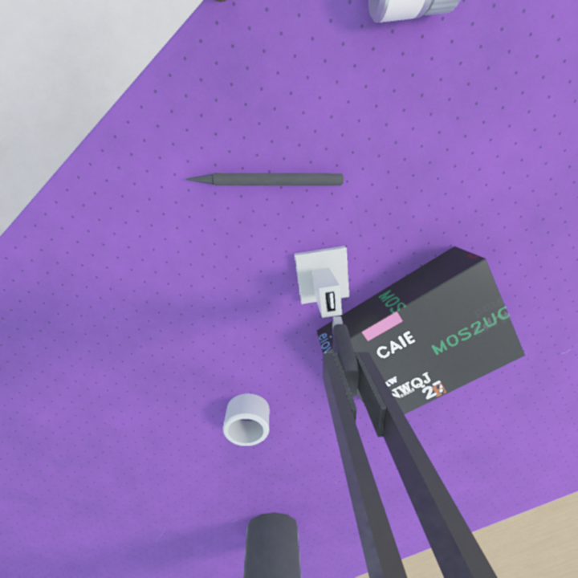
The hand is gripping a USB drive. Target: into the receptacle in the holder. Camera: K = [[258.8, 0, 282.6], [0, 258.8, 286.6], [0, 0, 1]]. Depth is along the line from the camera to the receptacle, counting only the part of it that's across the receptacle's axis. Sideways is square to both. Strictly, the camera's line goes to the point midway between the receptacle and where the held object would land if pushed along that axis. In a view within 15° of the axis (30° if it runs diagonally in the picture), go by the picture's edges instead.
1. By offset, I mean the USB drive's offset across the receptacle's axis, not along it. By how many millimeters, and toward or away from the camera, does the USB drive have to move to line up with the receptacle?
15.2 mm toward the camera.
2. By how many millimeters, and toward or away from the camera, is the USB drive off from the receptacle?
15.2 mm away from the camera.
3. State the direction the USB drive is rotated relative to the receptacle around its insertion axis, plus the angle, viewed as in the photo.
clockwise, 7°
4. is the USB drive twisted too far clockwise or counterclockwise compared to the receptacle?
clockwise
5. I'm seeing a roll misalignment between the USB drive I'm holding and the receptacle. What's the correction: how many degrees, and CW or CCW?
7° CCW
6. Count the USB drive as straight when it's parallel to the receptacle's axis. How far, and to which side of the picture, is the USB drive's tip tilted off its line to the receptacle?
5° to the right
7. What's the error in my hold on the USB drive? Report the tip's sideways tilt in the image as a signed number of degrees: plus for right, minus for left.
5°
